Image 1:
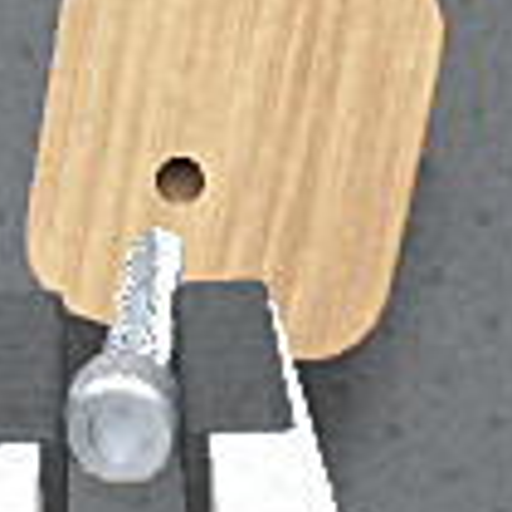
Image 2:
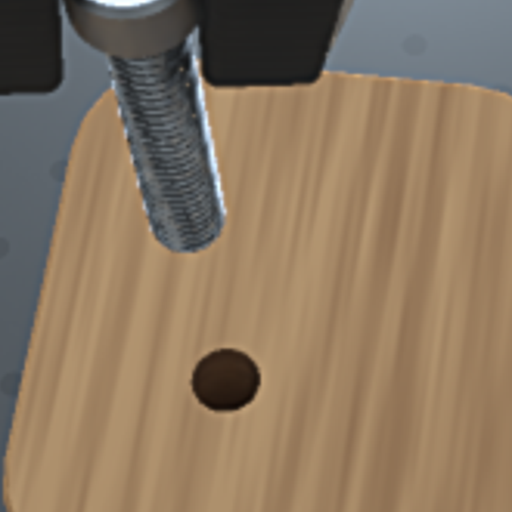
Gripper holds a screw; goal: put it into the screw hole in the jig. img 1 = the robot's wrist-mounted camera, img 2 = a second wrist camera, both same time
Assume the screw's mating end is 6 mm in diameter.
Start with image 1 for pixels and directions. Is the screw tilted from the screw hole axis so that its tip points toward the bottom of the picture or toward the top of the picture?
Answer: up

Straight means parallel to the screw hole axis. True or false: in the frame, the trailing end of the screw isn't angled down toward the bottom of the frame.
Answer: False
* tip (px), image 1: (158, 255)
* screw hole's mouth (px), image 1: (180, 181)
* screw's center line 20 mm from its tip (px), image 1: (142, 328)
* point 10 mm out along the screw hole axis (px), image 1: (174, 201)
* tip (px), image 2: (187, 220)
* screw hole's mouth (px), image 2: (225, 380)
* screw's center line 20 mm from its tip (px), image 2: (161, 106)
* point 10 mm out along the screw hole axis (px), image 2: (215, 335)
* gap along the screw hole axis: 32 mm
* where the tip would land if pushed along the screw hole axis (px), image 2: (225, 380)
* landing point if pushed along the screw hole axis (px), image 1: (180, 180)
